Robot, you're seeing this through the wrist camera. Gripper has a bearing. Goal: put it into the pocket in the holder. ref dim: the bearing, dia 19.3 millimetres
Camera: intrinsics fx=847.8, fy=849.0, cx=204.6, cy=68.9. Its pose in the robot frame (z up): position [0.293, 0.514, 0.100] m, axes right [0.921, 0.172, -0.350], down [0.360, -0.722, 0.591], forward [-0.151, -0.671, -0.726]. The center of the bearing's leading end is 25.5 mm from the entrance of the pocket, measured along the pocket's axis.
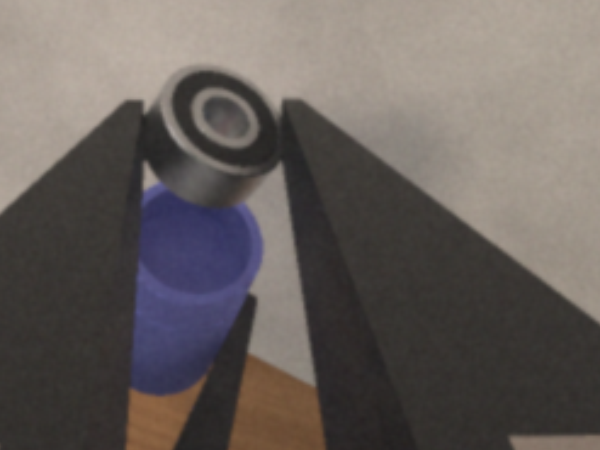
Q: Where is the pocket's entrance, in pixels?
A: [193, 237]
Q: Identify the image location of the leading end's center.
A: [201, 150]
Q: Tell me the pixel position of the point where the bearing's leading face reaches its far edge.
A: [215, 105]
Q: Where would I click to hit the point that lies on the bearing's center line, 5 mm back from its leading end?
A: [216, 130]
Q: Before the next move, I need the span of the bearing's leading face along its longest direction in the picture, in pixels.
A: 134 px
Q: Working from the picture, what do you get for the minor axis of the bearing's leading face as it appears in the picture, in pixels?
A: 96 px
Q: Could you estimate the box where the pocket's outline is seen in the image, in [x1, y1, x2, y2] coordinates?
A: [134, 186, 252, 293]
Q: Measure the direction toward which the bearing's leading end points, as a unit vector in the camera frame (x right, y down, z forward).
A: [-0.42, 0.62, 0.66]
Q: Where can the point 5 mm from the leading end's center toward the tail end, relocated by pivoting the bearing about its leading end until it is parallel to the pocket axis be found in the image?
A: [207, 129]
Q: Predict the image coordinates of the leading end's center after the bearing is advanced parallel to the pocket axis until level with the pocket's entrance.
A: [173, 236]
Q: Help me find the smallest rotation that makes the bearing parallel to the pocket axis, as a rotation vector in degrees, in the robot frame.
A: [8, -2, 12]
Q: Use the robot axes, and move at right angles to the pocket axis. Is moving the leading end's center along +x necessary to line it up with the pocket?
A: Yes
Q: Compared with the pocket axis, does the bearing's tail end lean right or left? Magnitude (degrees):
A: Right, 13°
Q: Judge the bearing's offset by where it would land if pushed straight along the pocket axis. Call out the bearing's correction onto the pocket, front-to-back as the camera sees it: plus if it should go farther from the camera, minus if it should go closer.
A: +1 mm
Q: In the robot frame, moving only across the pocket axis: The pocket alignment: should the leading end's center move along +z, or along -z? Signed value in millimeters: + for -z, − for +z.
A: 1
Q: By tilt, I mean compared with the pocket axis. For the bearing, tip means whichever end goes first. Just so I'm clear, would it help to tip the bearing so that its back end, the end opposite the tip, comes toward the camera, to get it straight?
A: Yes
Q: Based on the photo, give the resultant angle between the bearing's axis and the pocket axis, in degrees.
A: 15°
